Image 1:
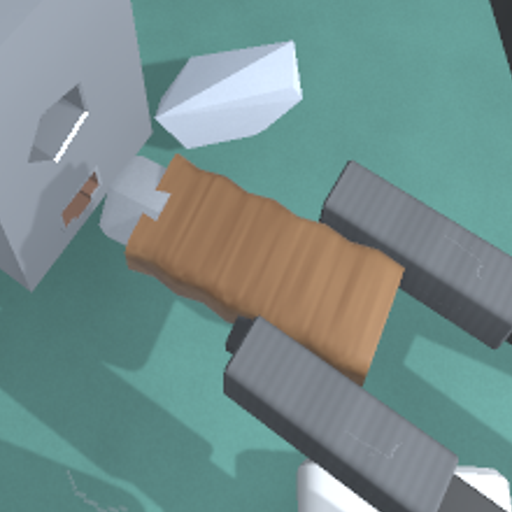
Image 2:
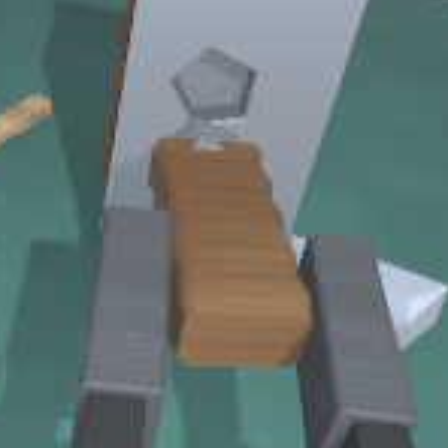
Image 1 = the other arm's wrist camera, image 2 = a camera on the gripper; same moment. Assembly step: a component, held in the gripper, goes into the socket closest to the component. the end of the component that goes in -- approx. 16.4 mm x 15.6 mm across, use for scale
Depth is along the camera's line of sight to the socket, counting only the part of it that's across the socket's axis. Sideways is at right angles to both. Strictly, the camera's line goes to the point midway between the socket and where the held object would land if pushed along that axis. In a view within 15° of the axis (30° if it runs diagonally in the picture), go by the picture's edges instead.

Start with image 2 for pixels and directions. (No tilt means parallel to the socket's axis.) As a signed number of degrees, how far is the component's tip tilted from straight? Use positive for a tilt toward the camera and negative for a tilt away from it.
+4°

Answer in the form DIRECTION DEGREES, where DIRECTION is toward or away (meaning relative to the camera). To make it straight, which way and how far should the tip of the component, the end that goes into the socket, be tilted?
away 4

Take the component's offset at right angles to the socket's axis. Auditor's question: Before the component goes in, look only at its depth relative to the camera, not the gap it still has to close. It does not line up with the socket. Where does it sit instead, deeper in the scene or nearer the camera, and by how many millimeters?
Deeper in the scene, 4.9 mm

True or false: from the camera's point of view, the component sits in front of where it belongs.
False

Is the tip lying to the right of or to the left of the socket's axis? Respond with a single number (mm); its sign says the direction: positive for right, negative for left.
-3.9

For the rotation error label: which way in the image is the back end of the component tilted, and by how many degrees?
Right, 6°

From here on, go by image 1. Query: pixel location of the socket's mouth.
[59, 127]

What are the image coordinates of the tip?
[117, 192]

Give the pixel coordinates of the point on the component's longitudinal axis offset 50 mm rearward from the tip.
[353, 311]

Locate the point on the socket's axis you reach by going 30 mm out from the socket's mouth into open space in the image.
[178, 204]

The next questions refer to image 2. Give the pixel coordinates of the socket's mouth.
[214, 90]

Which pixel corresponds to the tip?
[199, 146]

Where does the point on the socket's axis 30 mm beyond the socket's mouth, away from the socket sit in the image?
[219, 158]

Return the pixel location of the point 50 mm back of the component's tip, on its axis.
[238, 314]

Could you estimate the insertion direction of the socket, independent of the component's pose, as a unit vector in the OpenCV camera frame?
[-0.01, -0.59, 0.81]

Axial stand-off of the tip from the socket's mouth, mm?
16.5 mm

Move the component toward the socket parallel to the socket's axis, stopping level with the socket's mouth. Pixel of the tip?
[198, 110]

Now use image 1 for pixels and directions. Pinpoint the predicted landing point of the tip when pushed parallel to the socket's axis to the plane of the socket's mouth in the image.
[55, 150]

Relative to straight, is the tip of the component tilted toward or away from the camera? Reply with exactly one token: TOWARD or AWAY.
TOWARD

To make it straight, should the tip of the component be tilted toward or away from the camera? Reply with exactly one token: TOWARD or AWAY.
AWAY
